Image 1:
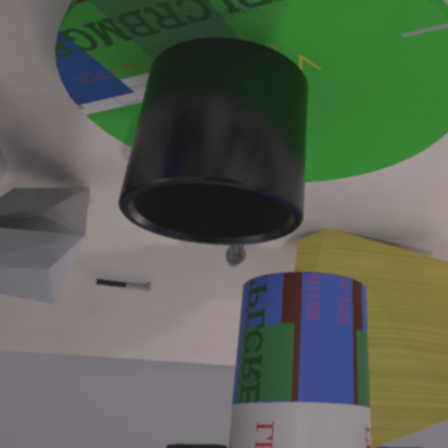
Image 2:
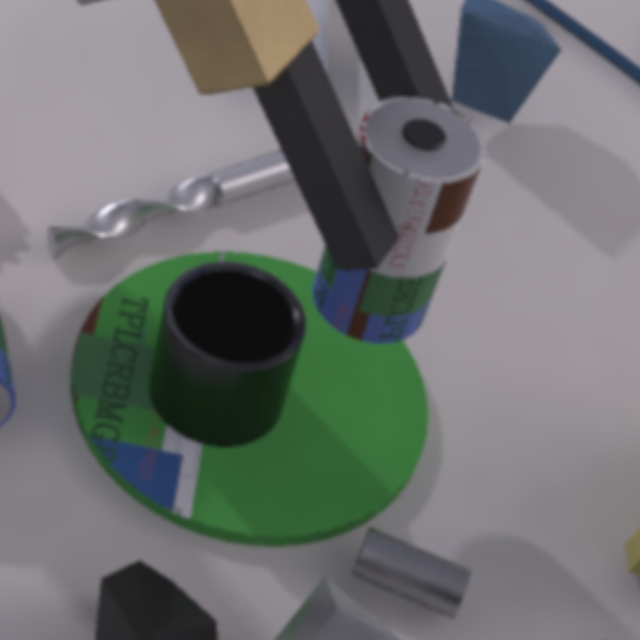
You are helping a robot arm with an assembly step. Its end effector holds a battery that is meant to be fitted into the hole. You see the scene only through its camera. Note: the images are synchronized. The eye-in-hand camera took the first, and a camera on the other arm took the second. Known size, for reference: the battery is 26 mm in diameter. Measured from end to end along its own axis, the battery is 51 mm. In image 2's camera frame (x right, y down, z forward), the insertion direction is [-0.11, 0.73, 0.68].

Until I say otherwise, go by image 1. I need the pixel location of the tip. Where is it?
[305, 287]
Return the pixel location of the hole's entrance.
[212, 216]
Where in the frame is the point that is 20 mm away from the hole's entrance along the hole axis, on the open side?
[196, 337]
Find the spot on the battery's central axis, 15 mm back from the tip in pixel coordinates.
[302, 367]
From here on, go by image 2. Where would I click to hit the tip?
[368, 301]
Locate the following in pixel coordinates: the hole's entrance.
[235, 312]
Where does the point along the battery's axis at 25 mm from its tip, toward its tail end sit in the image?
[394, 223]
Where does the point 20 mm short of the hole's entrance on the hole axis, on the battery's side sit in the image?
[250, 251]
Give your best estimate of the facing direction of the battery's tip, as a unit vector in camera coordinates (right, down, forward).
[-0.11, 0.73, 0.68]
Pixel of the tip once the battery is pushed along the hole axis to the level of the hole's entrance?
[362, 318]
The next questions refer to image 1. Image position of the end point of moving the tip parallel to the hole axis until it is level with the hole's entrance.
[305, 258]
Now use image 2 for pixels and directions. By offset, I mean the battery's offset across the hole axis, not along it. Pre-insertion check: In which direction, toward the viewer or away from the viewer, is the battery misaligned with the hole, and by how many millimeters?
Away from the viewer, 9.7 mm
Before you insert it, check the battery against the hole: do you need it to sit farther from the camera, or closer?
Closer
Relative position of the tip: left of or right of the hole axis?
right
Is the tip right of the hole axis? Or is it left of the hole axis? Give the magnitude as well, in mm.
right, 27.9 mm
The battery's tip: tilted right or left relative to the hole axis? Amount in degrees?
0°
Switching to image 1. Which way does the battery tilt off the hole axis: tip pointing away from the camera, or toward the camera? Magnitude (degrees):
0°
